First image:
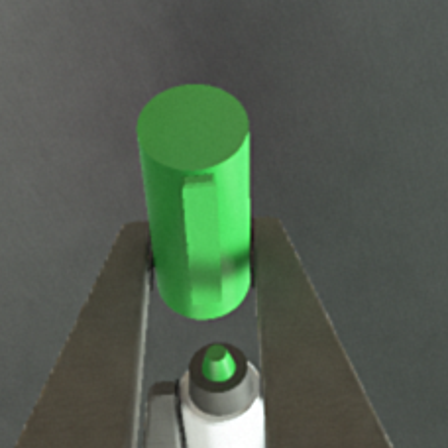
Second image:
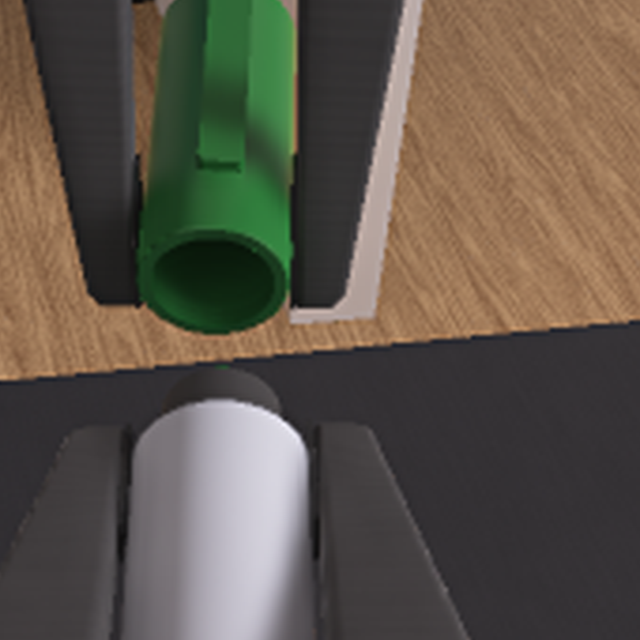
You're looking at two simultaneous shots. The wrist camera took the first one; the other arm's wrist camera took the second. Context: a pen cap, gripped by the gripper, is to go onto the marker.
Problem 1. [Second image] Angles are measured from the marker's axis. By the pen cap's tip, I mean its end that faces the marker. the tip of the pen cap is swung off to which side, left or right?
left
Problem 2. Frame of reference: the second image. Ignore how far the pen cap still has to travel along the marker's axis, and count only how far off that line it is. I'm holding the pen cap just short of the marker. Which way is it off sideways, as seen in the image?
Left.
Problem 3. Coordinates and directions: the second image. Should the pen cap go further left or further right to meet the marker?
right
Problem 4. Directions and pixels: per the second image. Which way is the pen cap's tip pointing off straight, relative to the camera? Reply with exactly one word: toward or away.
away
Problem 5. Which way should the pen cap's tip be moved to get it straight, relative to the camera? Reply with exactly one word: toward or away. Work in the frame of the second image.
toward
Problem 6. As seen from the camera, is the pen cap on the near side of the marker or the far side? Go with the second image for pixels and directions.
far
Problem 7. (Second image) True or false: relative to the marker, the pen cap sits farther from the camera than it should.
True
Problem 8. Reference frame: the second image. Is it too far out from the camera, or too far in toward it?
Too far out from the camera, 2.9 mm.
